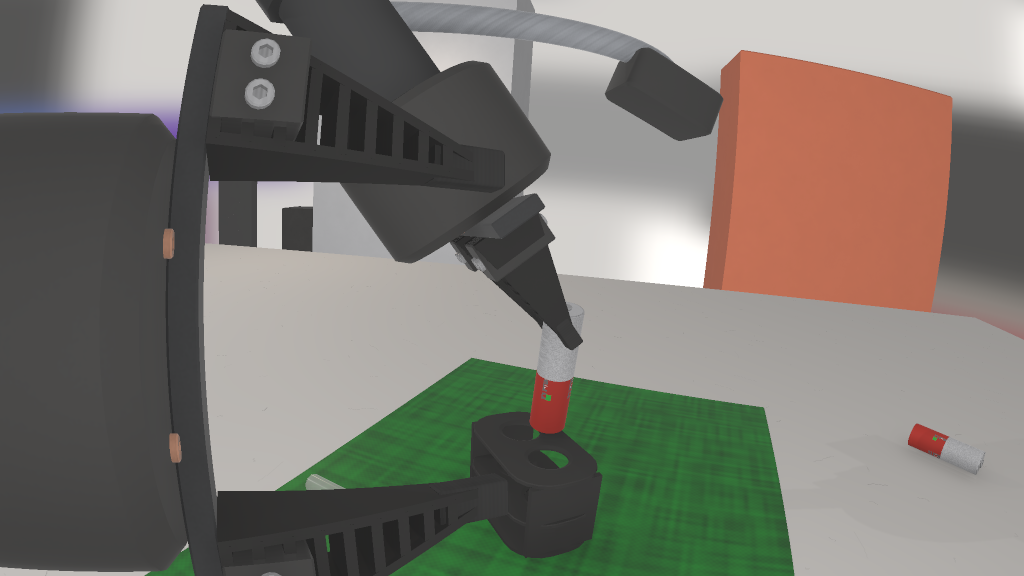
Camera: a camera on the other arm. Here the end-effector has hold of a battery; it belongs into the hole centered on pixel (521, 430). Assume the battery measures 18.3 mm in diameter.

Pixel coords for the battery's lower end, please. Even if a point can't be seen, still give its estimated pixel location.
(547, 423)
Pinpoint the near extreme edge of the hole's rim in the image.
(520, 438)
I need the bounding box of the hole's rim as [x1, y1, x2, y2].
[502, 421, 539, 438]
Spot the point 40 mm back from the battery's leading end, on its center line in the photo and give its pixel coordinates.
(557, 356)
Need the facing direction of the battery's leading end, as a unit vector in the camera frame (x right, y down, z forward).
[-0.10, 0.92, 0.37]
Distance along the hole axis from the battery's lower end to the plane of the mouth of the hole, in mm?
3.1 mm
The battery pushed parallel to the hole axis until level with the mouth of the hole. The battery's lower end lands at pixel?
(546, 428)
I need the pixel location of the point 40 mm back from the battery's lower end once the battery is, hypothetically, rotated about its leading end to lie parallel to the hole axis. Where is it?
(554, 350)
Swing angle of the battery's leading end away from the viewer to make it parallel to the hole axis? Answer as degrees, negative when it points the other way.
-9
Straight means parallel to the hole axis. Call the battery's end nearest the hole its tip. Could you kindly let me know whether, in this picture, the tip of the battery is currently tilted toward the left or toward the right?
The tip is tilted toward the left.
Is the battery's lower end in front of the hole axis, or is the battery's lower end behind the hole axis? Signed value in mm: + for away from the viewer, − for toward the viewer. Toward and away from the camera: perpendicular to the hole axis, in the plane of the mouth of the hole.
3.9
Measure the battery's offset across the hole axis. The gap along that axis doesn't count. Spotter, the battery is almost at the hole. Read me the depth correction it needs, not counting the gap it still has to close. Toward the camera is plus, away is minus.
+3.9 mm
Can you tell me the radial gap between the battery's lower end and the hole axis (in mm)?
13.5 mm
